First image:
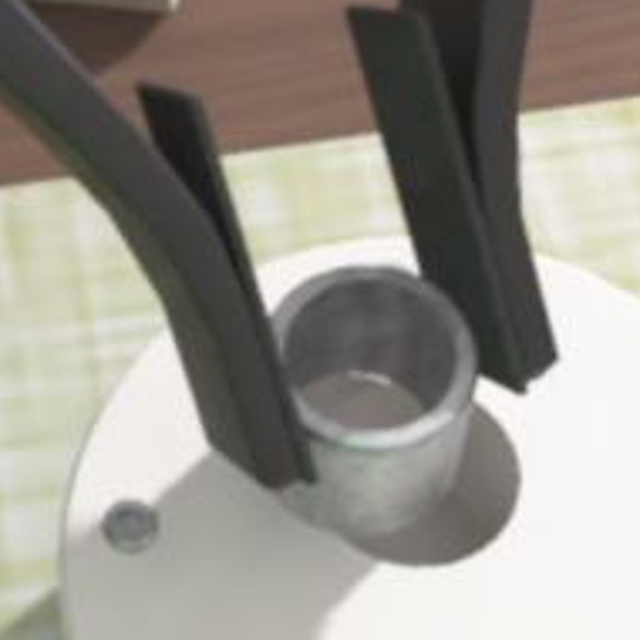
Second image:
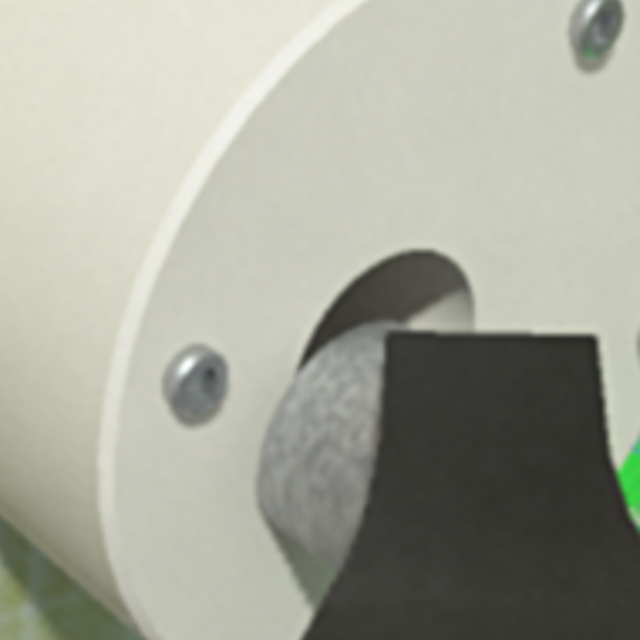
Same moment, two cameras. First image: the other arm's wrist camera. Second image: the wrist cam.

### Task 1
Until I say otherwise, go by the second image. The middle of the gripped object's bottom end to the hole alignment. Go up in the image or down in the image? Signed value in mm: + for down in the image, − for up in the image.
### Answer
-7.1
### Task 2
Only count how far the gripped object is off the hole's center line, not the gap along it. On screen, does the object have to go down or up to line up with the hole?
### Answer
Up
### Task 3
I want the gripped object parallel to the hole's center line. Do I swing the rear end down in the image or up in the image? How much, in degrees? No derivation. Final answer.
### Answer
1° down
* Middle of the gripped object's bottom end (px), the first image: [356, 443]
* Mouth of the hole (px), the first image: [415, 472]
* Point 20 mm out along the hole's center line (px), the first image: [434, 380]
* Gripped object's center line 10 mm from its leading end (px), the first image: [363, 400]
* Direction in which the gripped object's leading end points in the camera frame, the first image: [-0.01, 0.50, 0.87]
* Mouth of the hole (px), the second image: [386, 364]
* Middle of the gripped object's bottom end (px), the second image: [349, 432]
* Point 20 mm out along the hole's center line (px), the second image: [540, 462]
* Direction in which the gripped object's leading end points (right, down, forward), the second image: [-0.69, -0.48, 0.54]
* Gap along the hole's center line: 1.0 mm
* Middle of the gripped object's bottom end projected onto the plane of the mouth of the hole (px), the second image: [342, 427]
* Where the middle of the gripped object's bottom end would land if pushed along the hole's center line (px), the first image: [355, 447]
